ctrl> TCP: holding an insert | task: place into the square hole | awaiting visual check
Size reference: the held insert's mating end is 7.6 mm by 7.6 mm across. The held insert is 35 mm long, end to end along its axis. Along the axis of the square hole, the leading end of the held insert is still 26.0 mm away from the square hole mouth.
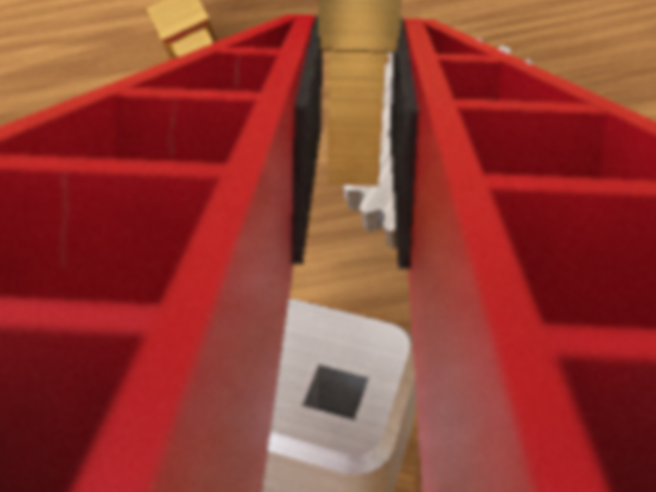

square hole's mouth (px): (336, 391)
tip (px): (353, 171)
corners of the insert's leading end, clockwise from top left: (332, 156), (376, 158), (376, 186), (330, 185)
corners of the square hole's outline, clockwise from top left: (318, 363), (369, 377), (354, 420), (301, 405)
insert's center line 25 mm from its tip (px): (358, 29)
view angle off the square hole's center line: 38 degrees
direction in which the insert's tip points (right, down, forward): [0.01, 0.82, 0.57]
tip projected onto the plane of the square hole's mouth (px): (349, 292)
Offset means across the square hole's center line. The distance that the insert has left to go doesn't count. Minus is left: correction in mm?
-1.7 mm
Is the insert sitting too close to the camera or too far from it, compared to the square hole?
Too far
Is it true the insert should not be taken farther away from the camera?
Yes
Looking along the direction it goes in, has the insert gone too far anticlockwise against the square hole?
Yes
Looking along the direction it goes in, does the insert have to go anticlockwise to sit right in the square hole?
No
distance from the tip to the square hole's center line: 20.0 mm
